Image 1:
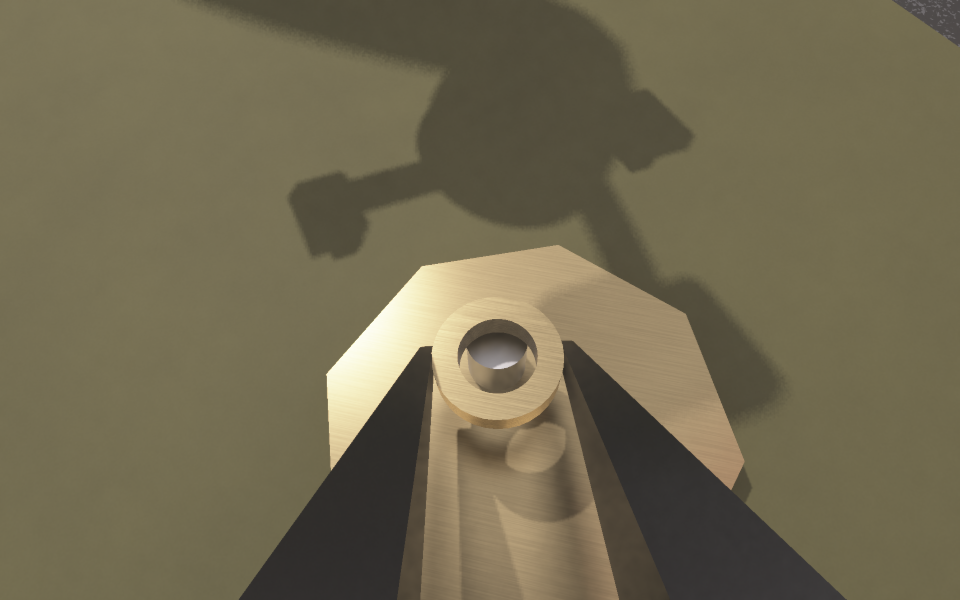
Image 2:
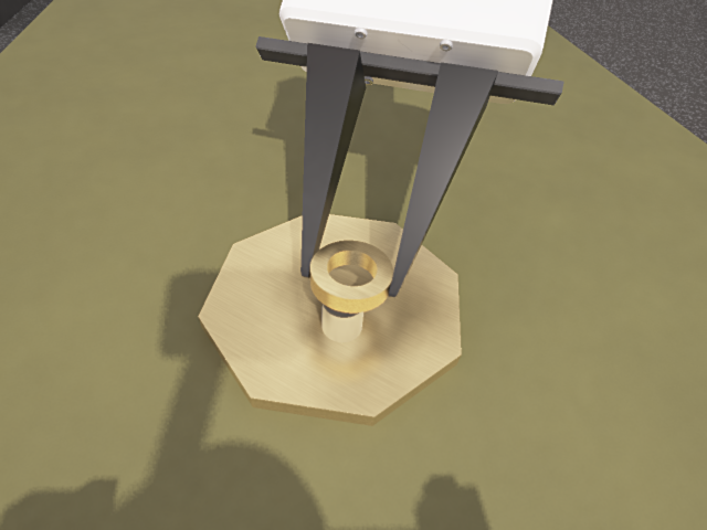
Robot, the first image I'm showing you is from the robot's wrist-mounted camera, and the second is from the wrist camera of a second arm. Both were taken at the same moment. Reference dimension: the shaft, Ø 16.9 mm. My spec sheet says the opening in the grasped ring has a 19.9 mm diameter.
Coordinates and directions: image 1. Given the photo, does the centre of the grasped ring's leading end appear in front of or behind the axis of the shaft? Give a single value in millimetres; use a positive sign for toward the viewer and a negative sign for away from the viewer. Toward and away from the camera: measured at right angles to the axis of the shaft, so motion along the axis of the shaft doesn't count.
9
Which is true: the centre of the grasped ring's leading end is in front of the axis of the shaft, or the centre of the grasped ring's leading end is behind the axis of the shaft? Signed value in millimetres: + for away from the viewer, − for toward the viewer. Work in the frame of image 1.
-9
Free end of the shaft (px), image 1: [497, 340]
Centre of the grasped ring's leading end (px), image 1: [497, 367]
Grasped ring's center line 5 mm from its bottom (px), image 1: [497, 359]
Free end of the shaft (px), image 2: [343, 301]
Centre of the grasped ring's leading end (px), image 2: [350, 281]
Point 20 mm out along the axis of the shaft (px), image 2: [345, 265]
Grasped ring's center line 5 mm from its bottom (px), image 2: [351, 273]
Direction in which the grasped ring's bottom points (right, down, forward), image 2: [-0.08, 0.71, 0.70]
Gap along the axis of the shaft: 2 mm
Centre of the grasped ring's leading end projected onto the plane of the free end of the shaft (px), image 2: [350, 285]
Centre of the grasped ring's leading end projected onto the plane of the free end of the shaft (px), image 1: [497, 370]
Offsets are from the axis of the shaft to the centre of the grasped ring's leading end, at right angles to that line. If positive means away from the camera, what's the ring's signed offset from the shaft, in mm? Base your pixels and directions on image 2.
+9 mm
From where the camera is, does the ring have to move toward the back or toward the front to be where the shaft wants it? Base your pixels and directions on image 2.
front
